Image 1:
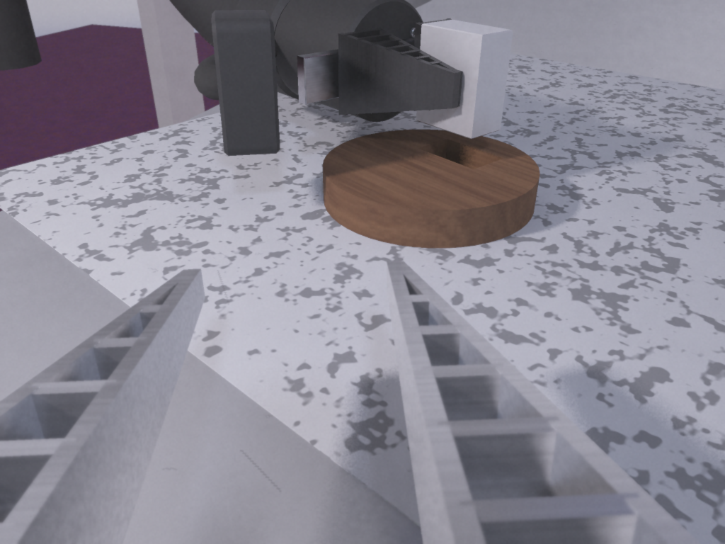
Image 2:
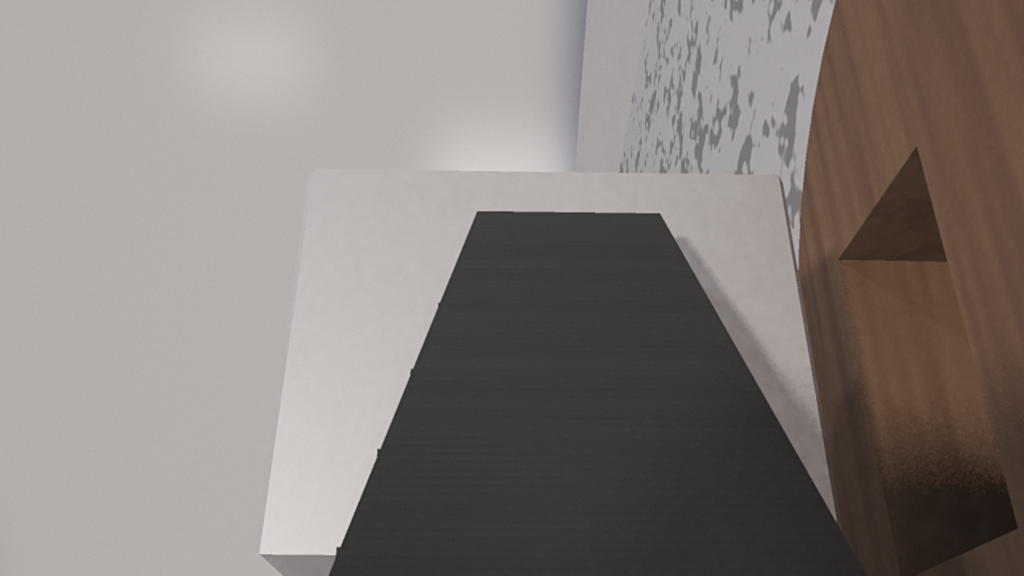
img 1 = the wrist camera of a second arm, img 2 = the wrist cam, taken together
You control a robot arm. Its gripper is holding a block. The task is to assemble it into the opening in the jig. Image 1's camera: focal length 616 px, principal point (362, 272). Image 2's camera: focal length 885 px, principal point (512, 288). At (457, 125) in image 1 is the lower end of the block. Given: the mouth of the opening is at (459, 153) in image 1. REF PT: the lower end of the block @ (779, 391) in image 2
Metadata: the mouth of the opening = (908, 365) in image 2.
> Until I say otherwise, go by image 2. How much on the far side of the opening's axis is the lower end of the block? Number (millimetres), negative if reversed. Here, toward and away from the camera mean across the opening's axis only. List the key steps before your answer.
Image 2: leading end at (779, 391), opening at (908, 365)
Image 1: leading end at (457, 125), opening at (459, 153)
Let g be the gap along the axis, d the offset away from image 2's camera, and s the offset downward in image 2
s ≈ 2.7 mm
In image 2 it looks 11.2 mm out along the axis: 0.9 g + 0.43 d - 0.01 s = 11.2
In image 1 it looks -2.2 mm across the axis (right is positive): 0.89 d - 0.45 s = -2.2
Solving: g = 13.0 mm, d = -1.1 mm
=> -1.1

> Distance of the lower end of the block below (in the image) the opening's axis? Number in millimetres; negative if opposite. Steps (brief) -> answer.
Leading end at (779, 391), opening at (908, 365)
Gap along the axis ≈ 13.0 mm
Pushed straight in, it lands at (915, 393)
Its miss has a component of 28.0 px down in the image
Scale that way ≈ 10.53 px/mm
Offset = 28.0 / 10.53 = 2.7 mm
=> 2.7

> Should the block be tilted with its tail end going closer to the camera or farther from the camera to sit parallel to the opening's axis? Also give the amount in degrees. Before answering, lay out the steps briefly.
If it were straight, the block would be seen about 72° from end-on
It's seen about 73° from end-on
Its tail end leans 73 - 72 = 1° farther from the camera, so its leading end points closer to the camera
=> Closer, 1°

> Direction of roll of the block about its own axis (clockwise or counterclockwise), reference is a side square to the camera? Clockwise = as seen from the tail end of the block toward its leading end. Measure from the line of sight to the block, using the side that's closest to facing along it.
Counterclockwise
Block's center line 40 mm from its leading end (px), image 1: (465, 37)
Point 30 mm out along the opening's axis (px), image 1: (465, 91)
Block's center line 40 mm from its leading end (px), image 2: (355, 386)
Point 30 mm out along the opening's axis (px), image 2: (598, 360)
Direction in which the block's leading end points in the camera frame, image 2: [1.00, 0.01, 0.01]
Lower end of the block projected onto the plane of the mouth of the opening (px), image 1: (455, 151)
